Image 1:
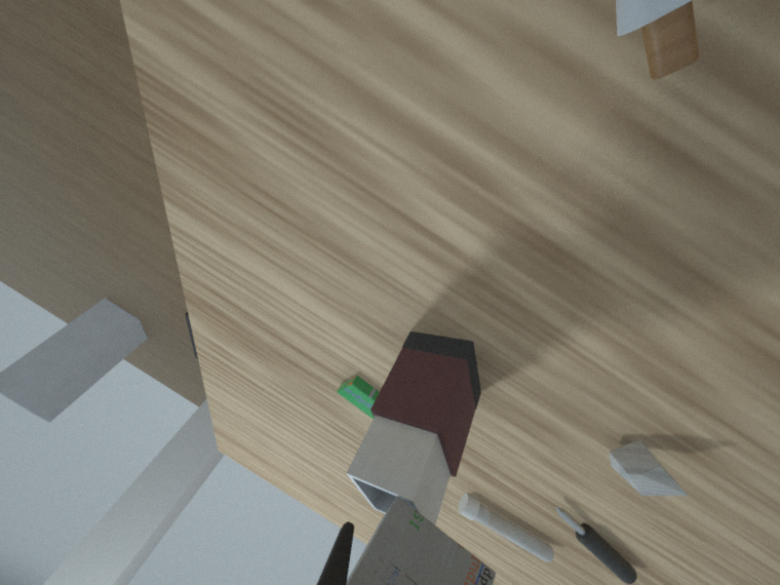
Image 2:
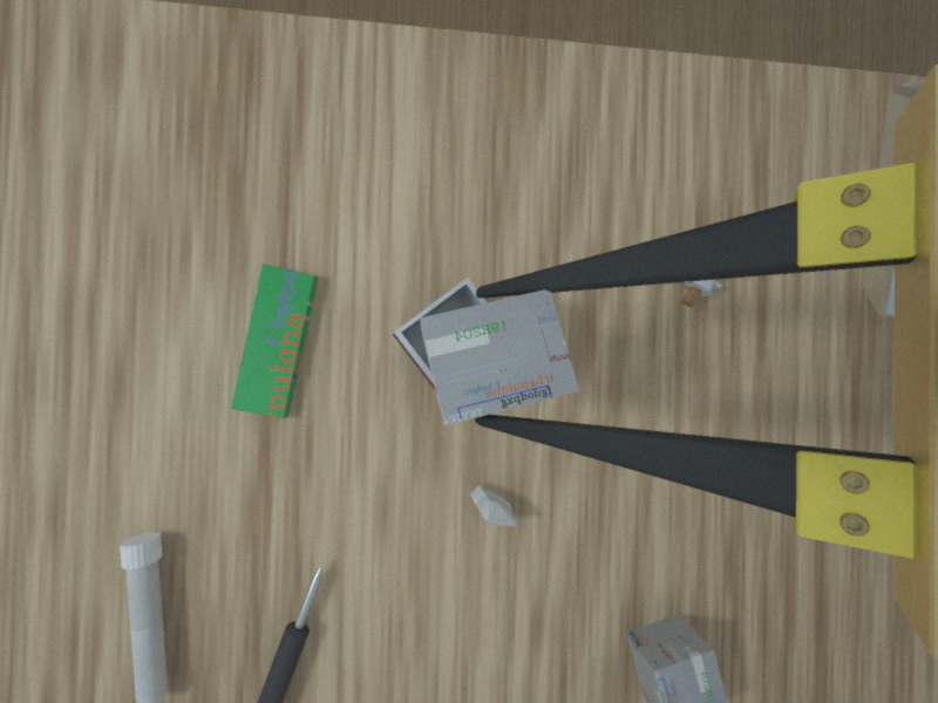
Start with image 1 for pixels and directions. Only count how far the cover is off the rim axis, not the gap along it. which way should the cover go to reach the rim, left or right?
left
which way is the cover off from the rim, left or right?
right
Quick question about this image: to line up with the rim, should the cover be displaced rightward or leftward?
It should be displaced leftward.
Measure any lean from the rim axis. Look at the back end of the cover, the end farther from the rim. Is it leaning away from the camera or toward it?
Toward it
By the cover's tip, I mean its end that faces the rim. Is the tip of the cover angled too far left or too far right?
Too far right
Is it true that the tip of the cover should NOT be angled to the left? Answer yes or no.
no
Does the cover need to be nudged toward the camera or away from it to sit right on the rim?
Away from it
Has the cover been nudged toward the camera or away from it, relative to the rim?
Toward it
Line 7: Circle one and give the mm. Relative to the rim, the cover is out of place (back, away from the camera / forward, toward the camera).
Forward, toward the camera, 7.0 mm
